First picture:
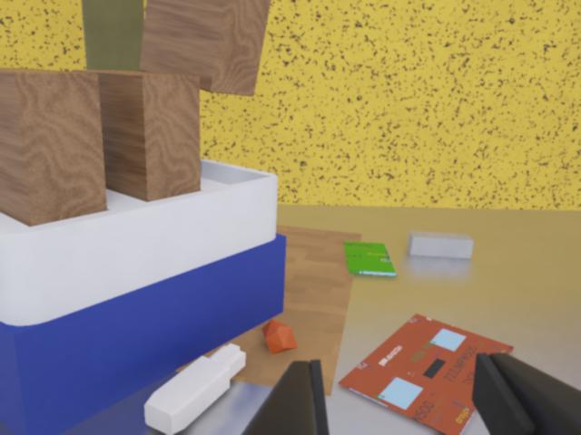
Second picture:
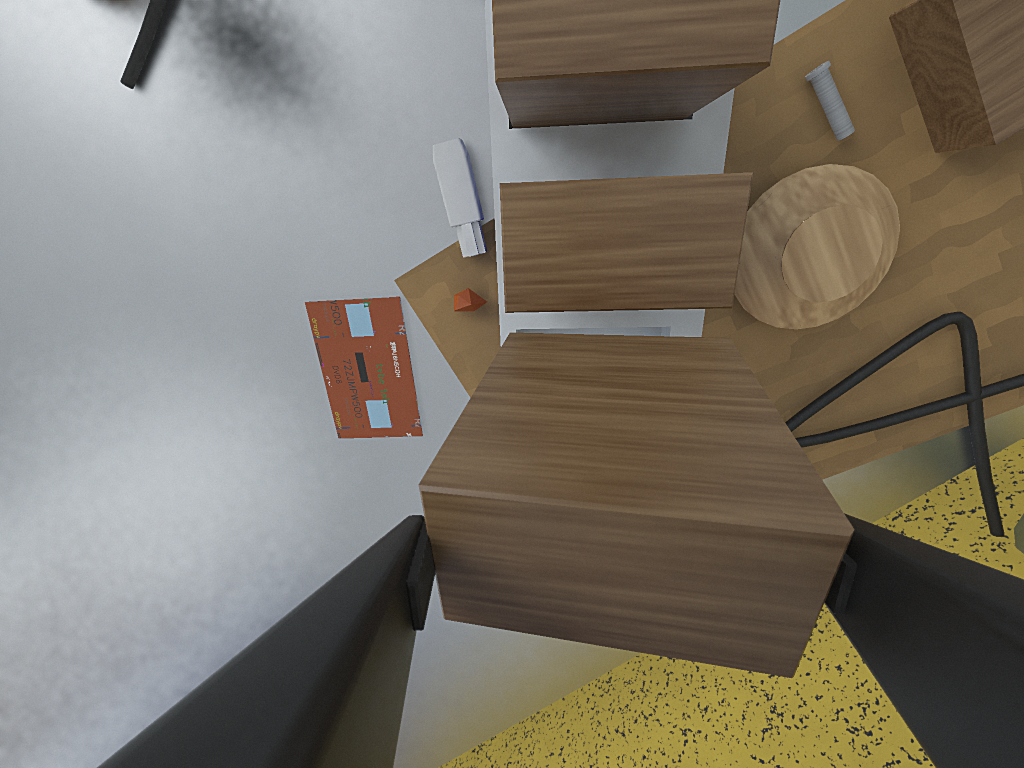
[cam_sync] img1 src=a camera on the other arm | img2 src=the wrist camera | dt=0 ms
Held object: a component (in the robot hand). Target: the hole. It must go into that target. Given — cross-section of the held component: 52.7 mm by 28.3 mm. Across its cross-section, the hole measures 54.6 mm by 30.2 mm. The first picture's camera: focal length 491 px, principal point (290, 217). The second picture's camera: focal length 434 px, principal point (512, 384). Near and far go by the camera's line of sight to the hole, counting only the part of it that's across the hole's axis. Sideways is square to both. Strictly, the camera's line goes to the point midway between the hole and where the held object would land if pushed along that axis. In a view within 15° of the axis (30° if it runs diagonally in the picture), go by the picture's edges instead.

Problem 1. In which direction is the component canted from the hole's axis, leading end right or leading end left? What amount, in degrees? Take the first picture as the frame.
Left, 9 degrees

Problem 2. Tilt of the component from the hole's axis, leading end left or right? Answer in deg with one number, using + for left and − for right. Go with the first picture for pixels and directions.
9

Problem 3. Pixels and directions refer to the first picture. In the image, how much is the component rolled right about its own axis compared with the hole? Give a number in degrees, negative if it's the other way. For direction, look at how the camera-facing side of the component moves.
0

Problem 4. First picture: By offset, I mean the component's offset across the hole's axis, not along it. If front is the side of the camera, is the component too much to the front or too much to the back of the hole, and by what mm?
Too much to the front, 8 mm.

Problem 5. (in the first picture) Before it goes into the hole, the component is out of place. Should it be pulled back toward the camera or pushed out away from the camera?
Pushed out

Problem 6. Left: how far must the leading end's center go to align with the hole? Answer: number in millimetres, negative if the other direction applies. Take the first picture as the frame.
-9

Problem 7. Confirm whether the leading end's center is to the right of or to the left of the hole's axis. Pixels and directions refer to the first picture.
Left

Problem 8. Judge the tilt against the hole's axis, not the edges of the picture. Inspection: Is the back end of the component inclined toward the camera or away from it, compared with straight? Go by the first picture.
The back end is inclined 3° toward the camera.

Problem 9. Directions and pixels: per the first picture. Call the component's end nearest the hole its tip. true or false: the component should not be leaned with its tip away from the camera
true
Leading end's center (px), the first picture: (195, 83)
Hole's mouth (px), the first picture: (214, 171)
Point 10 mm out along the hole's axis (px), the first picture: (214, 153)
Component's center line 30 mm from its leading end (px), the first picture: (204, 19)
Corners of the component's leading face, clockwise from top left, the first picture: (140, 70), (183, 76), (252, 96), (210, 92)
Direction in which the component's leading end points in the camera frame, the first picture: [-0.20, 0.93, 0.31]
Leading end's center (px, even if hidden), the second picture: (611, 385)
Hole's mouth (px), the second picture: (590, 367)
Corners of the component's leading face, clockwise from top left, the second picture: (512, 333), (726, 339), (708, 436), (517, 422)
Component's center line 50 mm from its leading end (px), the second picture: (609, 525)
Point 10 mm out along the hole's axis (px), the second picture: (593, 377)
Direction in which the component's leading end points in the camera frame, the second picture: [0.20, -0.45, 0.87]
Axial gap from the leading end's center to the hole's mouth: 46 mm
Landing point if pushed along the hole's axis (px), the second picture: (593, 336)
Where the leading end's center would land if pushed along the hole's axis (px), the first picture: (196, 174)

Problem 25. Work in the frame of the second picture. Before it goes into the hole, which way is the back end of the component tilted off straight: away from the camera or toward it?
The back end is tilted 2° away from the camera.

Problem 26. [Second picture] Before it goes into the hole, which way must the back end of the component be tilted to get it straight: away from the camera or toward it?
The back end must be tilted 2° toward the camera.
